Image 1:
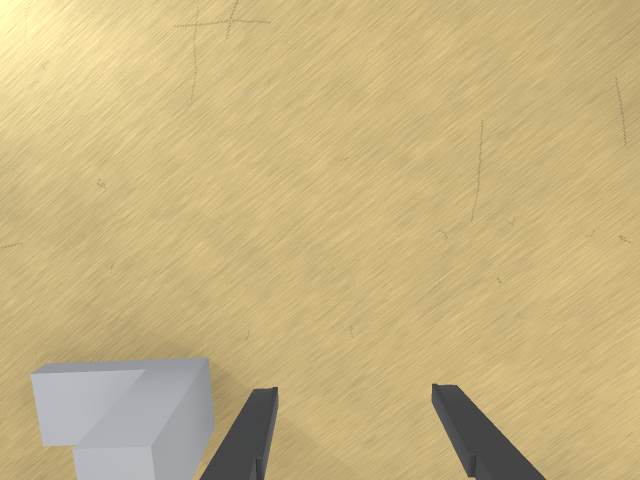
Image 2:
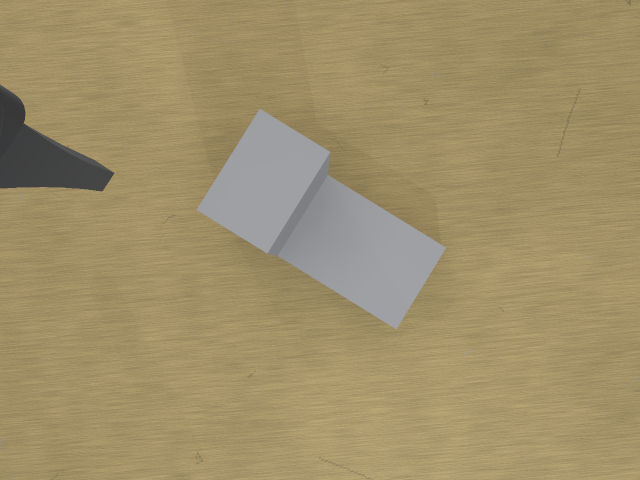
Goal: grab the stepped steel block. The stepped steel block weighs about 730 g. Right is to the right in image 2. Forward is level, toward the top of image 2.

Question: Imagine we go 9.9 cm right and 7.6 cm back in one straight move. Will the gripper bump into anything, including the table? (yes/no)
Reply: no
